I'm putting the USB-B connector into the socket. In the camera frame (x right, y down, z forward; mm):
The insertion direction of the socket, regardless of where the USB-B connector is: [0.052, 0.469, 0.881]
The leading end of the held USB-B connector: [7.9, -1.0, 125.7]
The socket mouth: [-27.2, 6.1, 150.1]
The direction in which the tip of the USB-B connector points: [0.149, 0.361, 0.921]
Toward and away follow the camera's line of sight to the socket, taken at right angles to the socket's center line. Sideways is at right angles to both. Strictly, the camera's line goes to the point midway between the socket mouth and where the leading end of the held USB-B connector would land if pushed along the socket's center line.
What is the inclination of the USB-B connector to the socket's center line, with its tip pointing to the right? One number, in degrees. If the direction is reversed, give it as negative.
7

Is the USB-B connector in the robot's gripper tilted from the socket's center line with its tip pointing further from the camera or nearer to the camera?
further

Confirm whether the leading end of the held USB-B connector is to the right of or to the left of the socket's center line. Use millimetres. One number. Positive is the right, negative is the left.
34.0

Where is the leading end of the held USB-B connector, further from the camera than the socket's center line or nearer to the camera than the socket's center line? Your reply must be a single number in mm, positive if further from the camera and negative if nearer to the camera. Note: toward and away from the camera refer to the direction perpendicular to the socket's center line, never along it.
-14.1
